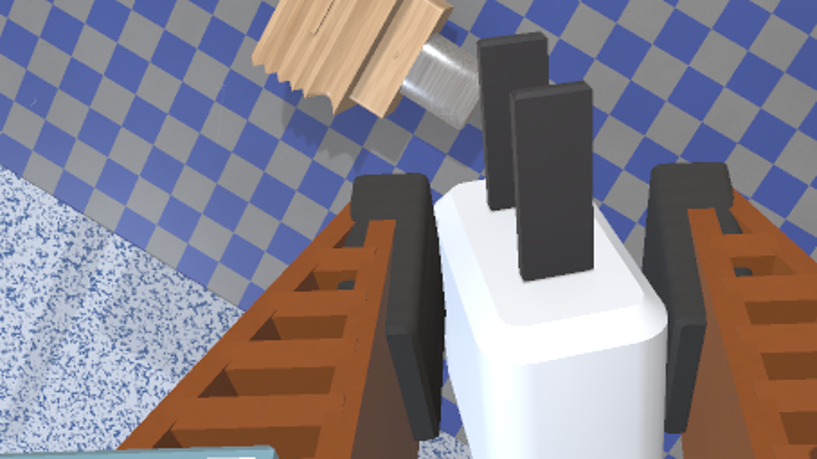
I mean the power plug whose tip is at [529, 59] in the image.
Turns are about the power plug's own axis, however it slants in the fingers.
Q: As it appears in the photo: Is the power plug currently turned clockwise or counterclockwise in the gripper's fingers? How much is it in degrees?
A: 14° counterclockwise
